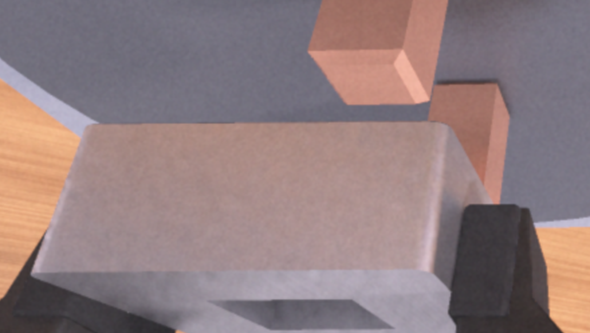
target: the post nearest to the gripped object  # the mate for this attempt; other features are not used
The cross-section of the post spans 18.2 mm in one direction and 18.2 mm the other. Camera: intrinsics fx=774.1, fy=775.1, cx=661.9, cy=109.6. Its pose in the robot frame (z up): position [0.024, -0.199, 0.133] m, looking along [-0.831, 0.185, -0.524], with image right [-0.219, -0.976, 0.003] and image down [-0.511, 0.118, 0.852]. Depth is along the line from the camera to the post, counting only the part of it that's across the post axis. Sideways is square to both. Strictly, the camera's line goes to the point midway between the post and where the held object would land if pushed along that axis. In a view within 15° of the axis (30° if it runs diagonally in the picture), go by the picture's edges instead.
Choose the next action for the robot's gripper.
Tilt the gripped object's tail end 2° left and 4° towards the camera, pivoting on its leading end. Shift the gripped object 2 mm right and 6 mm away from the camera. Then guide it straight on.

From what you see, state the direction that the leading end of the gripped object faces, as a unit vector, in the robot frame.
[0.08, -0.01, -1.00]

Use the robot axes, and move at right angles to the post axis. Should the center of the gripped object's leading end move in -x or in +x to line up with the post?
-x

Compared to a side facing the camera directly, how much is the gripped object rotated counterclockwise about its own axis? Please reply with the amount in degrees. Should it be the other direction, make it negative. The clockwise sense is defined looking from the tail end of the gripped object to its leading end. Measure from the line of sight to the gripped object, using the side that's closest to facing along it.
24

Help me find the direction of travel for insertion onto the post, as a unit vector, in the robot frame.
[0.00, 0.00, -1.00]

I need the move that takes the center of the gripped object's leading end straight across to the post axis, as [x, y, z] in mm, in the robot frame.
[-6.0, 2.1, 0.0]
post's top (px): [369, 85]
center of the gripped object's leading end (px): [333, 189]
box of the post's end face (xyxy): [319, 64, 415, 104]
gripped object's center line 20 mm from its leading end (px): [310, 304]
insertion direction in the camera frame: [0.00, -0.85, 0.52]
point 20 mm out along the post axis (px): [348, 175]
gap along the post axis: 26 mm
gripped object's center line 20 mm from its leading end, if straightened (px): [305, 301]
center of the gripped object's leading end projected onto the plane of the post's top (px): [362, 67]
